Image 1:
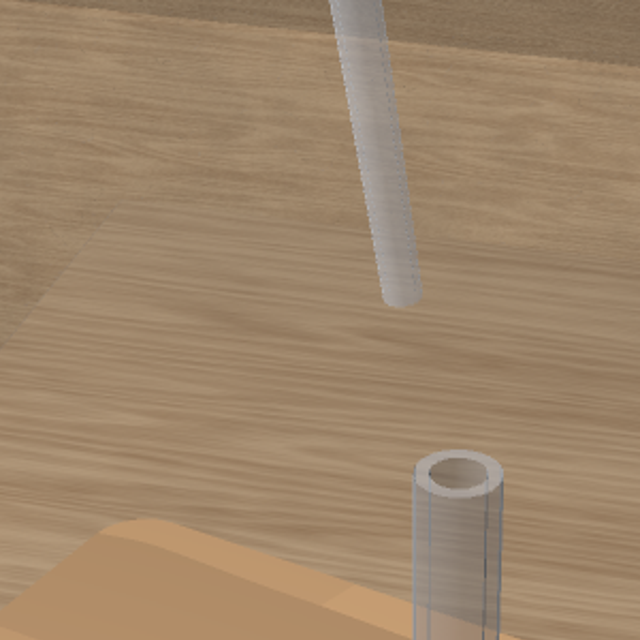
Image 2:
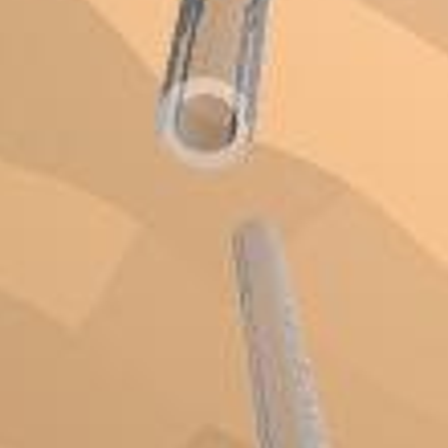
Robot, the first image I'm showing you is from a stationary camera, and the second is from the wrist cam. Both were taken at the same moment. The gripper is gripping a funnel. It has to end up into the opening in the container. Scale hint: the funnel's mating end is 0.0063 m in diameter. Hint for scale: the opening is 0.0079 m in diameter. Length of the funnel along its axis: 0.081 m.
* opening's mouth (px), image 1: (458, 473)
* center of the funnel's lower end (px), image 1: (403, 297)
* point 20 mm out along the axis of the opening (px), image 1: (460, 342)
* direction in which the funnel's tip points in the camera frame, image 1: [0.12, 0.83, 0.55]
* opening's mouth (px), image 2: (205, 123)
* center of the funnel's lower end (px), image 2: (255, 238)
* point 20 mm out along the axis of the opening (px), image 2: (193, 202)
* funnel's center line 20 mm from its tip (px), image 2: (273, 338)
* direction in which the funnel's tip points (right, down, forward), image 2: [-0.11, -0.63, 0.77]
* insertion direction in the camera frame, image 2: [0.03, -0.62, 0.78]
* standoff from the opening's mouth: 26.6 mm
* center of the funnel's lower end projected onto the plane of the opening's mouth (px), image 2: (265, 129)
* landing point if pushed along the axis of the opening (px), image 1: (403, 473)
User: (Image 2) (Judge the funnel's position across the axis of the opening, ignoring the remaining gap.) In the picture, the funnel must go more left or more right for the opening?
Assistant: More left
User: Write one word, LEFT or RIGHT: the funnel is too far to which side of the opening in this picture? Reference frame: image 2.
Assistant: RIGHT
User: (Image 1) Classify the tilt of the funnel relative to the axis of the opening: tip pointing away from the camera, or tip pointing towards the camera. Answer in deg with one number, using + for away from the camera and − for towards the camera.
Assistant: 0
